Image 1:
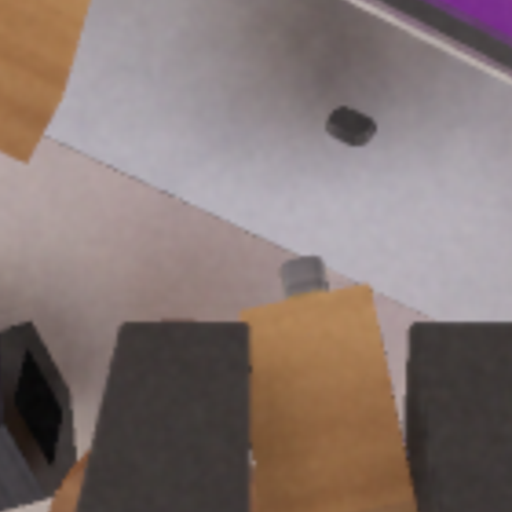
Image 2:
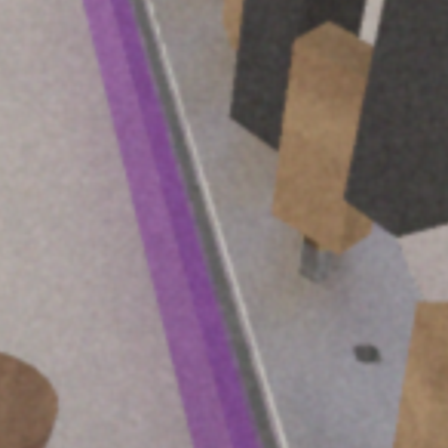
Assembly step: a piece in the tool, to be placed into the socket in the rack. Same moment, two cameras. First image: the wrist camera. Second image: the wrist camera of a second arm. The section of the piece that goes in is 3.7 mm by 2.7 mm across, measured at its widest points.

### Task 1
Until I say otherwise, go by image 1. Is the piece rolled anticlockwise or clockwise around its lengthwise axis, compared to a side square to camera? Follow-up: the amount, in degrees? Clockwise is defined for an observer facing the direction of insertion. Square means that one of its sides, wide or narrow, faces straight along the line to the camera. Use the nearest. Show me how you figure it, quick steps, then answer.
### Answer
Across its tip, its midline runs from (280, 274) to (324, 264)
Square to the camera, that would run from (280, 273) to (325, 266)
So it's rolled about 4° anticlockwise
So: 4° anticlockwise

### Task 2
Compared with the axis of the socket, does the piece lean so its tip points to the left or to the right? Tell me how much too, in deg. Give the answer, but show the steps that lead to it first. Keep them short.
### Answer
Tip at (302, 269)
20 mm back along its center line: (329, 439)
If it were straight, that would be at (301, 427)
The difference has a component of 27.6 px to the right
At about 14.04 px/mm, that's 27.6 / 14.04 = 2.0 mm
Its rear end leans asin(2.0 / 20) = 6° that way, so its tip points to the left
So: 6° left

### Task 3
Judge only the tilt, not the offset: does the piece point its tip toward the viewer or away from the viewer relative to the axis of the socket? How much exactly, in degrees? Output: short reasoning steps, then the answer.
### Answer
If it were straight, the piece would be seen about 34° from end-on
It's seen about 38° from end-on
Its rear end leans 38 - 34 = 4° away from the viewer, so its tip points toward the viewer
So: 4° toward

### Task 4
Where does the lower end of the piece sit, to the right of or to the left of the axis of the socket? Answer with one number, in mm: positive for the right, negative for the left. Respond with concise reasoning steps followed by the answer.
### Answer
Tip at (302, 269), socket at (350, 126)
Gap along the axis ≈ 11.4 mm
Pushed straight in, it lands at (303, 197)
Its miss has a component of 48.4 px to the left
Scale that way ≈ 11.57 px/mm
Offset = 48.4 / 11.57 = 4.2 mm
So: -4.2

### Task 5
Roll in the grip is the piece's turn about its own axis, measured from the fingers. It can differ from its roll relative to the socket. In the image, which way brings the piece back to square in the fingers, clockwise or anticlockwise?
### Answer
clockwise

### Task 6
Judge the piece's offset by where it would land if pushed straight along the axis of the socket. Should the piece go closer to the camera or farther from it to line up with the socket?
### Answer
Closer

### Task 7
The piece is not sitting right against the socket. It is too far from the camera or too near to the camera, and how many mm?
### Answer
Too far from the camera, by 6.9 mm.

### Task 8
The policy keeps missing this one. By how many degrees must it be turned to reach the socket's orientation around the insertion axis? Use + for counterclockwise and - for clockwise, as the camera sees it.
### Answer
-41°

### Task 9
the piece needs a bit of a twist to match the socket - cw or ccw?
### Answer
cw

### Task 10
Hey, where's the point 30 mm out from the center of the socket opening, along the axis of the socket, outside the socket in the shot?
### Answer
(359, 335)

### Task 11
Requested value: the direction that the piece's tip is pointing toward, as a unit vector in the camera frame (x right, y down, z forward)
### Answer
[-0.07, -0.56, 0.82]

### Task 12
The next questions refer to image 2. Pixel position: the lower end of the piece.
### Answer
(313, 274)

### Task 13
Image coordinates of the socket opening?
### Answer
(367, 354)

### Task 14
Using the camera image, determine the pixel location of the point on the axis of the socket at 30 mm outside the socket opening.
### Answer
(400, 131)

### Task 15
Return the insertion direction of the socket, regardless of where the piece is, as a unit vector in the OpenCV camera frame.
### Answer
[-0.09, 0.78, 0.62]

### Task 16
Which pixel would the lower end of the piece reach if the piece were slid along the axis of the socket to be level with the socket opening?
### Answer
(303, 354)

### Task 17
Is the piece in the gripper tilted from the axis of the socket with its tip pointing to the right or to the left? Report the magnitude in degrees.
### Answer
2° left

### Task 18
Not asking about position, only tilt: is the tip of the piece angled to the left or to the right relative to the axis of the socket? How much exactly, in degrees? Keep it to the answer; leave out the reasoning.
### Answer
2° left
